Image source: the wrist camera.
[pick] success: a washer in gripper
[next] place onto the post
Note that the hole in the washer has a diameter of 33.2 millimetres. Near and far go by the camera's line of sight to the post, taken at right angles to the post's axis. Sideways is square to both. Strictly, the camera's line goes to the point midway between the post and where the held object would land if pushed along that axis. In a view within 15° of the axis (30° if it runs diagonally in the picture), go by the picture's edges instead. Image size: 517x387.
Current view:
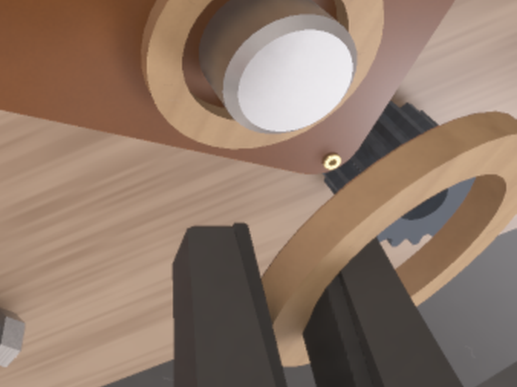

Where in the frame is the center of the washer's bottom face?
(382, 236)
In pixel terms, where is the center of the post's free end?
(295, 82)
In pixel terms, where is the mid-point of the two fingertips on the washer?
(265, 239)
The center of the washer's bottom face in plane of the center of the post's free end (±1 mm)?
no
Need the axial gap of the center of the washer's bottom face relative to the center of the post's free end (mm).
30.3 mm
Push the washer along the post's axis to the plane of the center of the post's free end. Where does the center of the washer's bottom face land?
(287, 117)
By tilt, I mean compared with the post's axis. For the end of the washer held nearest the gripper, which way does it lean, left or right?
right
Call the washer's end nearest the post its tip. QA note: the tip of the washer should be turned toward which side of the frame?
Right
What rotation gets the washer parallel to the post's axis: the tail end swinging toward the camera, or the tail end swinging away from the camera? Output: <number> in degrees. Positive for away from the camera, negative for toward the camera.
-19
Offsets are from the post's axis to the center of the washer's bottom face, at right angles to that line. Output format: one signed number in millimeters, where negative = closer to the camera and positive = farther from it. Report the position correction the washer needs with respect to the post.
-5.5
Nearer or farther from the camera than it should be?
farther
